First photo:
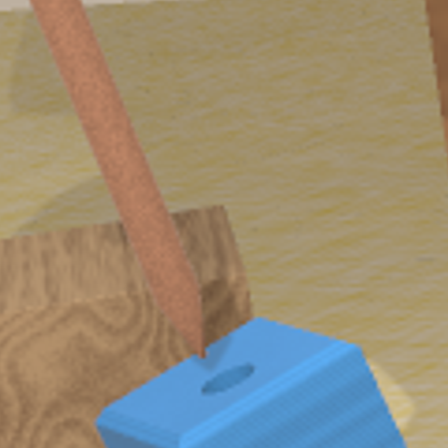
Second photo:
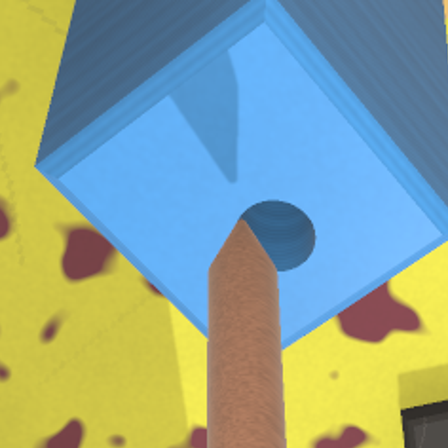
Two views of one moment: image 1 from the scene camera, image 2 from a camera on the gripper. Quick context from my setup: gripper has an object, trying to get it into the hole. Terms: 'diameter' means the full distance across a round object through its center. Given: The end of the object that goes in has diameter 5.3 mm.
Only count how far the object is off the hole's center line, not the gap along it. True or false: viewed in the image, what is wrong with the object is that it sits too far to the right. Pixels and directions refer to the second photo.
False

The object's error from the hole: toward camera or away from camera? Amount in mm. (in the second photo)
Toward camera, 2.4 mm.

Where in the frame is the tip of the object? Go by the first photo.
(203, 356)

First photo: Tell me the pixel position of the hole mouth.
(228, 379)

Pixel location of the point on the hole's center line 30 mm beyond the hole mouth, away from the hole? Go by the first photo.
(114, 142)

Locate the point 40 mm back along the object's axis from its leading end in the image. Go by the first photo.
(69, 33)

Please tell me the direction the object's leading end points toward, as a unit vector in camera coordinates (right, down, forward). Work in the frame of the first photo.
[0.36, 0.89, 0.28]

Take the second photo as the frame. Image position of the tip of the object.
(241, 223)

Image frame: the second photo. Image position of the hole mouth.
(275, 236)

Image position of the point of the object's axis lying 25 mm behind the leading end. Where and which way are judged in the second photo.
(246, 413)

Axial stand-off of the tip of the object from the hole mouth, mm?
2.6 mm

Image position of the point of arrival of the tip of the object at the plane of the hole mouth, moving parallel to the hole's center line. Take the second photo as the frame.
(242, 207)

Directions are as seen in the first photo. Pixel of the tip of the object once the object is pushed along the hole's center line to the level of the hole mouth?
(212, 376)

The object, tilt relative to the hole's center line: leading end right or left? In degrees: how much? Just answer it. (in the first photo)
Left, 3°
